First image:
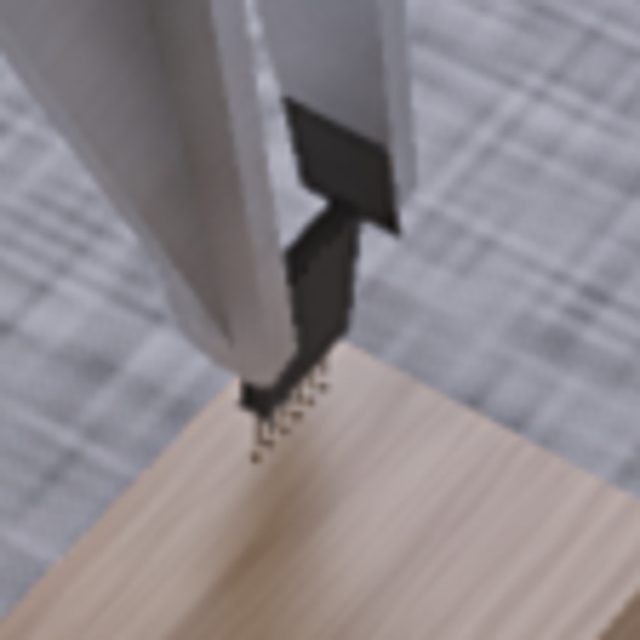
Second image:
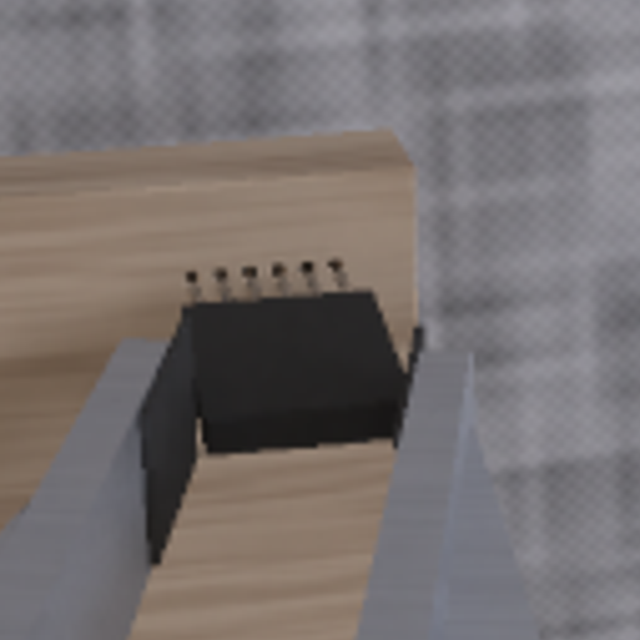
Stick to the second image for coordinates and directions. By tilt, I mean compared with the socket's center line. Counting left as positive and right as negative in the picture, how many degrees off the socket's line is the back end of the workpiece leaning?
2°
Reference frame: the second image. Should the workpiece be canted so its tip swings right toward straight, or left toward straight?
Left
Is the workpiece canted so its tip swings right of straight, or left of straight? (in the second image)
Right
